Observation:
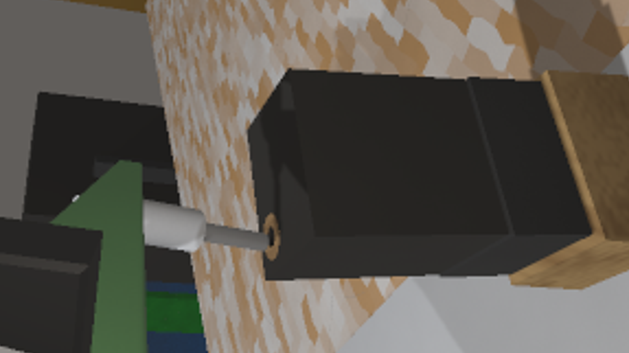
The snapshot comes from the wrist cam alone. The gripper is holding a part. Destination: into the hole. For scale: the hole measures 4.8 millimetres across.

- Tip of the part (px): (265, 242)
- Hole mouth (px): (271, 236)
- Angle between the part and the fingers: 65°
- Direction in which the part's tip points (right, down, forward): [0.83, 0.25, 0.50]
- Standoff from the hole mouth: 3.3 mm
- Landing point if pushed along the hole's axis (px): (279, 242)
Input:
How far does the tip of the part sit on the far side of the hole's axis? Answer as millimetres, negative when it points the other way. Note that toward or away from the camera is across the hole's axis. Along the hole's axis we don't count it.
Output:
-5.4
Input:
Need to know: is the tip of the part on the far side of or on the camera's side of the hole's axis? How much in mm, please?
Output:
5.4 mm to the camera's side
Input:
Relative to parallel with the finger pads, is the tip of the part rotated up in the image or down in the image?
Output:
Down
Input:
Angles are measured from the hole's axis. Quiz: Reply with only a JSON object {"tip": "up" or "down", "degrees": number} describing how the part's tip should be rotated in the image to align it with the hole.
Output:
{"tip": "up", "degrees": 9}
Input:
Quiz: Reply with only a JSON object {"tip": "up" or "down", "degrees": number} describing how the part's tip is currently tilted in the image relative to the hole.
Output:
{"tip": "down", "degrees": 9}
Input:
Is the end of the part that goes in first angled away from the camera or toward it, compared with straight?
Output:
away
